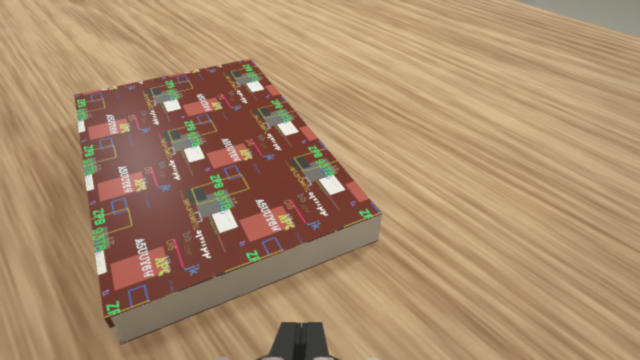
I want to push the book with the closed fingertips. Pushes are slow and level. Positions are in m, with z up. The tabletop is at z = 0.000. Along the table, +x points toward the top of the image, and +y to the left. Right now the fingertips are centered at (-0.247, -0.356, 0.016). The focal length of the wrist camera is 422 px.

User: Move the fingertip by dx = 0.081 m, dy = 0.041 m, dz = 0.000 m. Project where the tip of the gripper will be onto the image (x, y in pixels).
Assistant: (228, 201)

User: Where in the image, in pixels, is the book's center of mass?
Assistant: (205, 157)

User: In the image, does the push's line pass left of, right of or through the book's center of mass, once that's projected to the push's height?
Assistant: Through it

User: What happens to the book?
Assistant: It slides along with almost no turn.

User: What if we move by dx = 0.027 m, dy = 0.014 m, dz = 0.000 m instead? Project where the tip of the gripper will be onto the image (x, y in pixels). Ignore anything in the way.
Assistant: (270, 288)

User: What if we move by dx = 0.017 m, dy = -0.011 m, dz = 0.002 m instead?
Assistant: (329, 309)

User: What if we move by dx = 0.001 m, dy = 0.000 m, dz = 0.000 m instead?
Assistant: (301, 349)

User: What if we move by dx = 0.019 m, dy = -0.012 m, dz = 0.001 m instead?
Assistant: (333, 306)
